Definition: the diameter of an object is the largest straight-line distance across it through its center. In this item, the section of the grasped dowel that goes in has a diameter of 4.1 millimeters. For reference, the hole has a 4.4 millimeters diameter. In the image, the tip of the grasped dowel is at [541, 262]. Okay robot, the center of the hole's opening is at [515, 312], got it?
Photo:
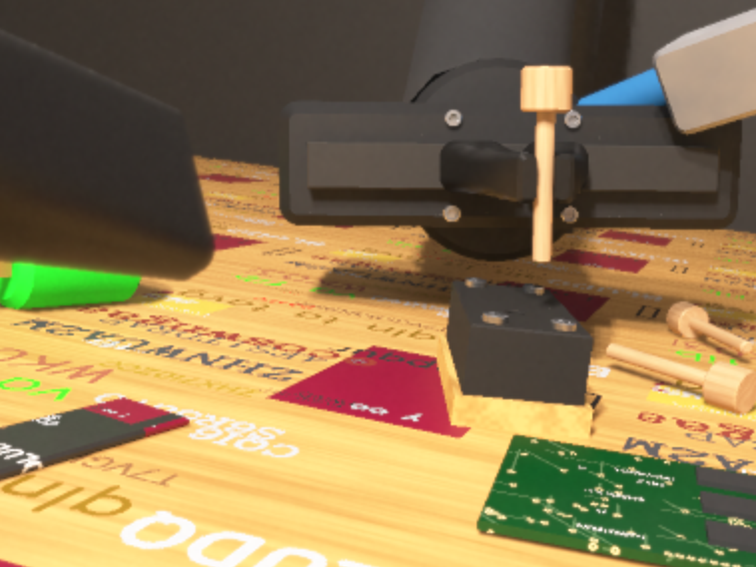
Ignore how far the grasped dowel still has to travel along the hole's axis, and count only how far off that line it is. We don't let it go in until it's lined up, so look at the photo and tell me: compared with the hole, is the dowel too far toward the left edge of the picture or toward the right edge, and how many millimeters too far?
Toward the right edge, 4.3 mm
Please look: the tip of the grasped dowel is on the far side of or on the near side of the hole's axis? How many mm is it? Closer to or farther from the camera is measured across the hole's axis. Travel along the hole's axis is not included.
Can't tell exactly from this view: somewhere between 4.0 mm to the near side and 7.0 mm to the far side. I'd look again from closer, or from another side.
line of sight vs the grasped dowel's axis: 83°
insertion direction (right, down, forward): [-0.11, 0.98, 0.17]
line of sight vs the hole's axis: 80°
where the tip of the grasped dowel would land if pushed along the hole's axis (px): [534, 313]
